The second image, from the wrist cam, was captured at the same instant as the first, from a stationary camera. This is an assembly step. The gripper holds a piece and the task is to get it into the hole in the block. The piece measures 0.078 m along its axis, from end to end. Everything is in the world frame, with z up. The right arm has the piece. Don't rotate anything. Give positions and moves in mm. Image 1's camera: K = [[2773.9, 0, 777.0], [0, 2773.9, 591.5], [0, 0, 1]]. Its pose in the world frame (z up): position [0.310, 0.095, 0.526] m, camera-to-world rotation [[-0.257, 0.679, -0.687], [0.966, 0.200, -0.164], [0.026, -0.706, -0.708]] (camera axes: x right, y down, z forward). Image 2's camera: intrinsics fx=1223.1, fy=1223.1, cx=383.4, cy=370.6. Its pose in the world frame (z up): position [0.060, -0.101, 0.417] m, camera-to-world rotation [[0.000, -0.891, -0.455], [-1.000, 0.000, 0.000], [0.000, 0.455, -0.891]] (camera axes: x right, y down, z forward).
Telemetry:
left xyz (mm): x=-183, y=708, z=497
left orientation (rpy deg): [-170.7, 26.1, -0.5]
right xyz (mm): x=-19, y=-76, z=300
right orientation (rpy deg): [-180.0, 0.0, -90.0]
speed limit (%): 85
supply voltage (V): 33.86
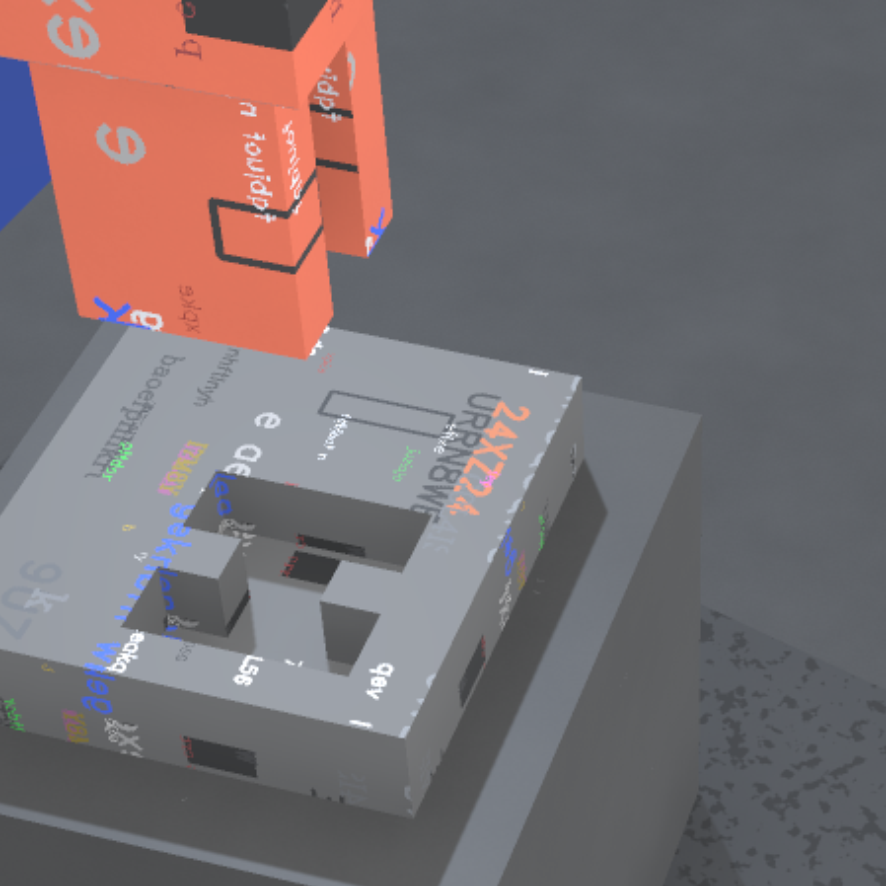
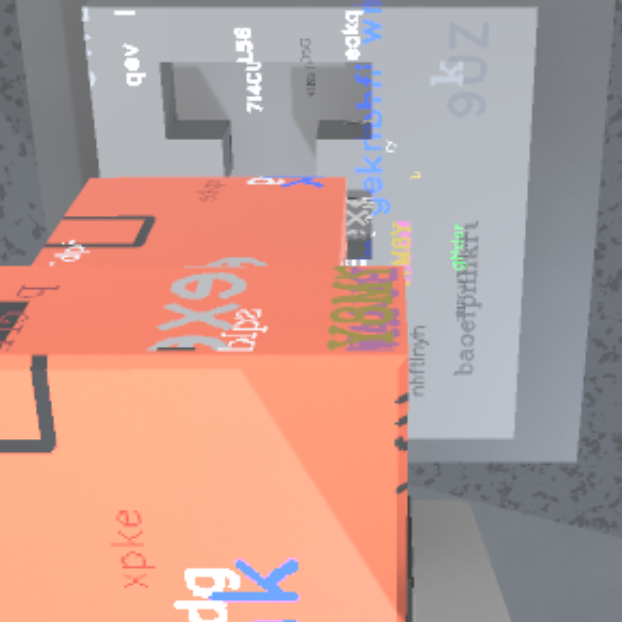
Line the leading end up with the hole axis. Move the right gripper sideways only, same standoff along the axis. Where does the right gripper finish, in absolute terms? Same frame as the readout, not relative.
x=-20, y=-77, z=300
